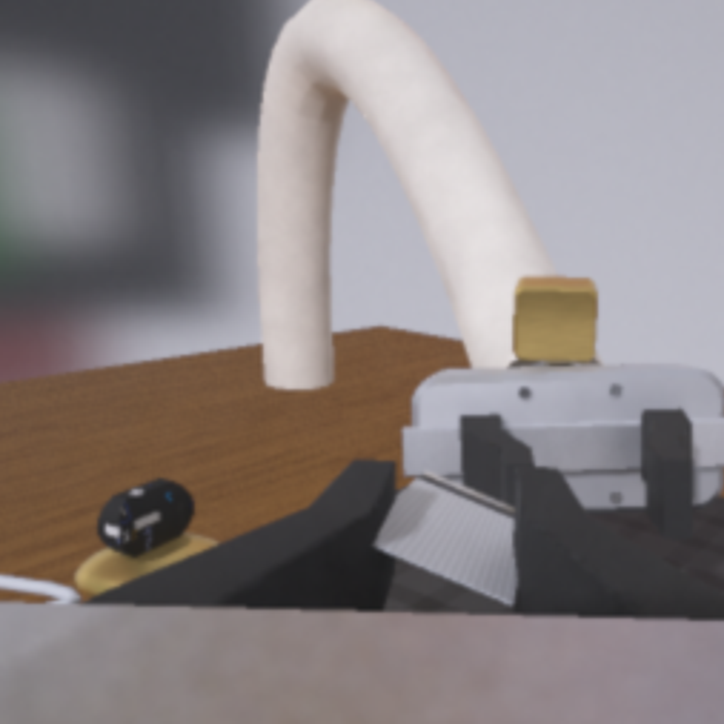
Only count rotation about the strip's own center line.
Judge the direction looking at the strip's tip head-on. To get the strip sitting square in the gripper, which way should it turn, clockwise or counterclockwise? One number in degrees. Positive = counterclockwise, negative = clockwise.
-20
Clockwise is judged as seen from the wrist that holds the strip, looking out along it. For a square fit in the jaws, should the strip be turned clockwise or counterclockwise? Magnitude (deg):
20° counterclockwise
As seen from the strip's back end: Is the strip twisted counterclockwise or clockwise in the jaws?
Clockwise
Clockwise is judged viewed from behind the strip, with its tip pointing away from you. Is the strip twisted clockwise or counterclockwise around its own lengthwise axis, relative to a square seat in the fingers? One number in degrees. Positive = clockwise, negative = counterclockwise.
20
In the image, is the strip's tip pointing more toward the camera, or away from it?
Away
